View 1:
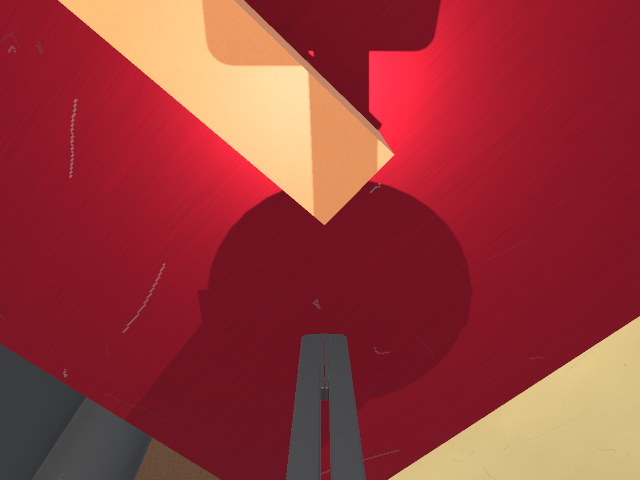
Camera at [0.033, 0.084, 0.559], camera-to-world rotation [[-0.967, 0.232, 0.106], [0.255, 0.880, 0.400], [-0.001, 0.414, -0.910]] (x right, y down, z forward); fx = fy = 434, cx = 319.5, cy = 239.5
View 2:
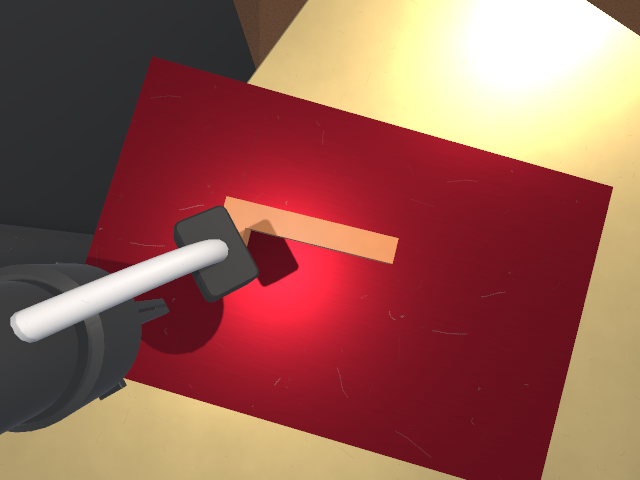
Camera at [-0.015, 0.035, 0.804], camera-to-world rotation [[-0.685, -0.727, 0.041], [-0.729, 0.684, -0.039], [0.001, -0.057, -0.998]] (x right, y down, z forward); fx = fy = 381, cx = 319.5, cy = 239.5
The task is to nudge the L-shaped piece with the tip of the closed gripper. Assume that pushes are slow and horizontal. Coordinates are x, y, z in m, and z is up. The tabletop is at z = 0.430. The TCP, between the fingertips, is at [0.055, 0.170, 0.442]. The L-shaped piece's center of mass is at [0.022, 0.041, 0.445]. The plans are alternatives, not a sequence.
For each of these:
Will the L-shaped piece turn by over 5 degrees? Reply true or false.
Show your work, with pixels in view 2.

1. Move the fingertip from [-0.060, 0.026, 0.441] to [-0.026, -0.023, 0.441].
Center of mass: [288, 237]
Path: [359, 290] to [372, 228]
Looking along the push, its line passes 0.076 m right of the center of mass.
Pushing on the right turns it counterclockwise.
Answer: true

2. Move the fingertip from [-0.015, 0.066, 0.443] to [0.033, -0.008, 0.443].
Center of mass: [288, 237]
Path: [295, 283] to [318, 193]
Looking along the push, its line passes 0.017 m right of the center of mass.
Pushing on the right turns it counterclockwise.
Answer: true

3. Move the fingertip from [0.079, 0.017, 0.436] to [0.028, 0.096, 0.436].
Center of mass: [288, 237]
Path: [267, 178] to [243, 272]
Looking along the push, its line passes 0.035 m right of the center of mass.
Pushing on the right turns it counterclockwise.
Answer: true

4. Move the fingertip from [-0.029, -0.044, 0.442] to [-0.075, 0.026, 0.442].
Center of mass: [288, 237]
Path: [390, 215] to [370, 301]
Looking along the push, its line passes 0.090 m left of the center of mass.
Pushing on the left turns it clockwise.
Answer: true

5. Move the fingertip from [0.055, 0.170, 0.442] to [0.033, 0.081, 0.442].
Center of mass: [288, 237]
Path: [164, 306] to [250, 258]
Looking along the push, its line passes 0.001 m left of the center of mass.
That leaves almost no lever to turn it.
Answer: false
